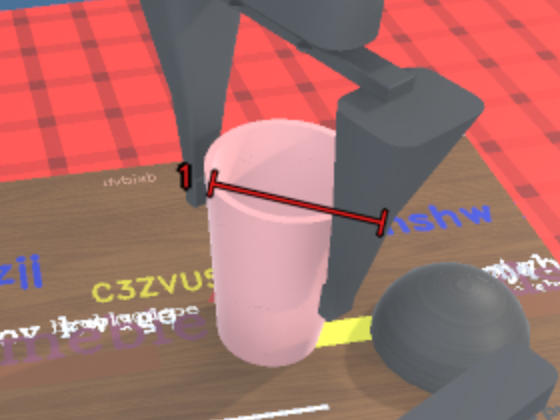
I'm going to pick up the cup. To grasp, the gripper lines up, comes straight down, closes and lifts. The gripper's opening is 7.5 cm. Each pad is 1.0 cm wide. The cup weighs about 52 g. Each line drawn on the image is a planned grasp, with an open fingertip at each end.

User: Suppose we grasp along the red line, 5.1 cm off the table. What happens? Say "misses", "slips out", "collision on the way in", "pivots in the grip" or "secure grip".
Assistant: slips out
